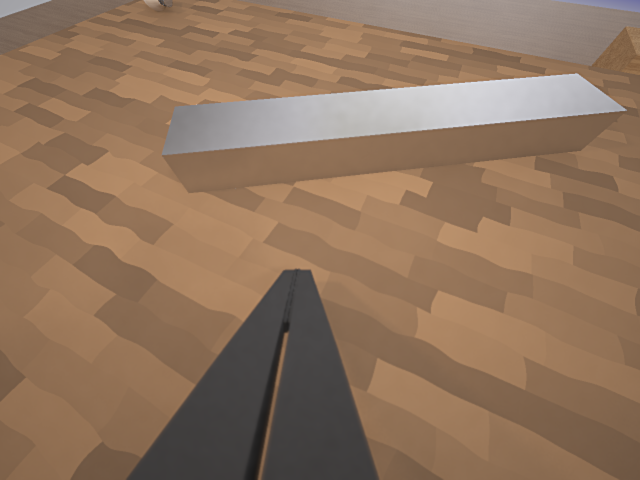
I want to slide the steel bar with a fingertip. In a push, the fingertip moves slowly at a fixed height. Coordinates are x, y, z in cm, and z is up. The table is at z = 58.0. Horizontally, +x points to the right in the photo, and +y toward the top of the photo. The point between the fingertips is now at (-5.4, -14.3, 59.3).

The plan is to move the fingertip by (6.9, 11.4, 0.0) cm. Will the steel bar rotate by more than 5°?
No

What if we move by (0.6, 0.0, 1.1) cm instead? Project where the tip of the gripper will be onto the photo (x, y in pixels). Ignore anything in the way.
(311, 263)
